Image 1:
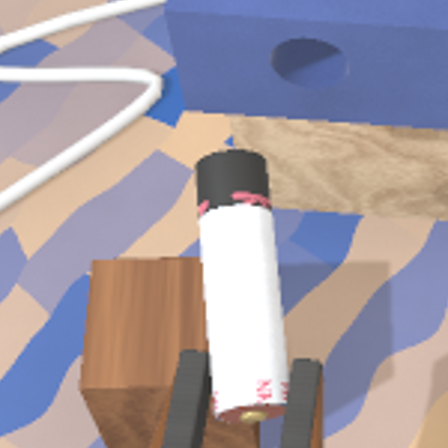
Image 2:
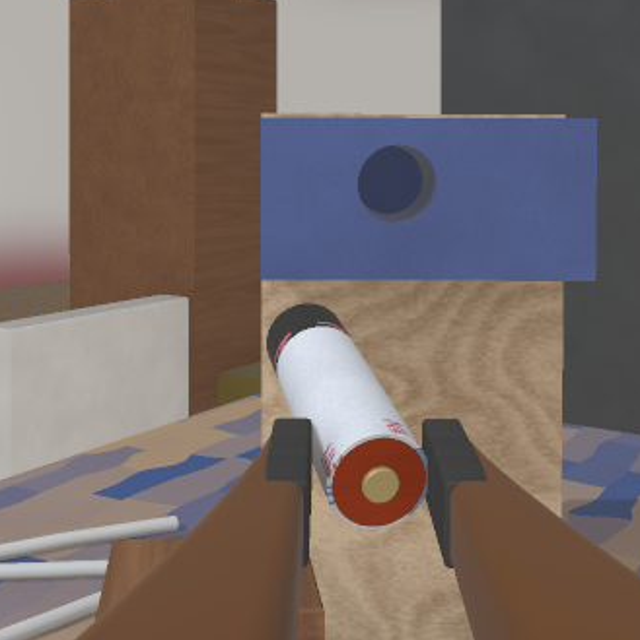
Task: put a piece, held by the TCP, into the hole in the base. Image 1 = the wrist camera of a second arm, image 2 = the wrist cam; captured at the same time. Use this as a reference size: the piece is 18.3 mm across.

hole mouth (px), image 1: (309, 63)
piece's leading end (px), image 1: (230, 163)
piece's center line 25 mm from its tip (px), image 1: (239, 255)
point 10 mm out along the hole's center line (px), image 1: (304, 97)
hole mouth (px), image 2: (397, 184)
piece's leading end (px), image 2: (305, 340)
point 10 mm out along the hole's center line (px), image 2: (400, 186)
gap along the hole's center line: 5.7 mm
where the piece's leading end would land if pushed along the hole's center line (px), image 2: (305, 335)
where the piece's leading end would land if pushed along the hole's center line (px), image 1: (234, 145)
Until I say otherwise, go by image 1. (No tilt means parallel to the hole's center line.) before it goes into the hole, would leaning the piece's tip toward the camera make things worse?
yes
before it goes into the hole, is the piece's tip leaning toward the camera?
yes
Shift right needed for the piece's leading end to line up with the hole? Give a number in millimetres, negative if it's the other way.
+14.7
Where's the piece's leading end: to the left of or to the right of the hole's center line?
left
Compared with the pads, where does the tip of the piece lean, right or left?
left
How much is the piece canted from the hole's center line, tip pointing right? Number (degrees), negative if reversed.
-14.1
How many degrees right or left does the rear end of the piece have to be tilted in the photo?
14.1° left.
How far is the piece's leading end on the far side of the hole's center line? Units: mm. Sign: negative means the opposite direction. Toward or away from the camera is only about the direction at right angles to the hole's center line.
+39.2
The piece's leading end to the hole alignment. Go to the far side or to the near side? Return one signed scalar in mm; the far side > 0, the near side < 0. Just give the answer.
-39.2
